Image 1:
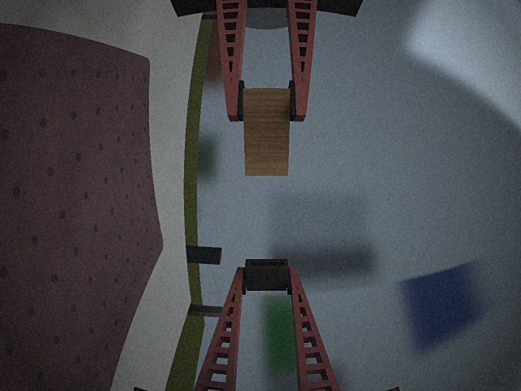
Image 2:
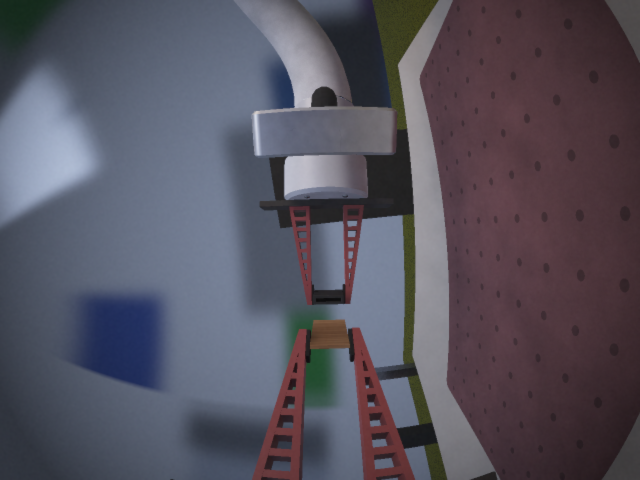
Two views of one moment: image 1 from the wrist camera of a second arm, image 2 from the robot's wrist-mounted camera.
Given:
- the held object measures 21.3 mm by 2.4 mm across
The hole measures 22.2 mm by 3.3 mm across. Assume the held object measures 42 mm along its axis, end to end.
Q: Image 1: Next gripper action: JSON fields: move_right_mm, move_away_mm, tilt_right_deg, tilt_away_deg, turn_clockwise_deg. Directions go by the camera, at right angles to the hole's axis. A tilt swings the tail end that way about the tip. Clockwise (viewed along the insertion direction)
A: {"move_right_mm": 0.0, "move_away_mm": 0.0, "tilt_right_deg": 0, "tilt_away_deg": 0, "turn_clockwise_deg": 0}

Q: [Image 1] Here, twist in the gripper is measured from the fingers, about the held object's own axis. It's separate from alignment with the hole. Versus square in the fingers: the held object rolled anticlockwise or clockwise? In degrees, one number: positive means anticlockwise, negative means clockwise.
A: 0.0

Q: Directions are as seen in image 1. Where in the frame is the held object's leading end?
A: [266, 174]

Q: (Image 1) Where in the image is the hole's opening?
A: [266, 263]

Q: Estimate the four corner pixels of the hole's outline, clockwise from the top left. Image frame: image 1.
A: [249, 261], [283, 261], [284, 264], [249, 264]

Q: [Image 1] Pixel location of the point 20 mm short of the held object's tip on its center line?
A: [266, 135]

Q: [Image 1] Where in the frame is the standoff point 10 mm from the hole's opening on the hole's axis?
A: [266, 251]

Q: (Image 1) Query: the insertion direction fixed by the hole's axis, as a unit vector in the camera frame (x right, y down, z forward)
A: [0.00, 0.90, 0.43]

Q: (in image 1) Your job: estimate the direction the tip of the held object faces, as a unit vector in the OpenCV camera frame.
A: [0.00, 0.90, 0.43]

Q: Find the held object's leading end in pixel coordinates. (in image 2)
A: [329, 321]

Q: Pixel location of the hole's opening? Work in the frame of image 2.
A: [328, 299]

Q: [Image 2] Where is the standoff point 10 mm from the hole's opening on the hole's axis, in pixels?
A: [328, 302]

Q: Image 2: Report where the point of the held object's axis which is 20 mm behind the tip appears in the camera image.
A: [329, 331]

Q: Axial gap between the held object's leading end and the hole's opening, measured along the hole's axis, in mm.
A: 59 mm

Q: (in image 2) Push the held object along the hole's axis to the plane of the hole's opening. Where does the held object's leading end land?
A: [328, 299]

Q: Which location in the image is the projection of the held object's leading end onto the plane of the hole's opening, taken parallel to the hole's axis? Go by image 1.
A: [266, 263]

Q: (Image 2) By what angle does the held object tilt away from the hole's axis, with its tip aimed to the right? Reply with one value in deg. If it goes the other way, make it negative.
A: 0.0
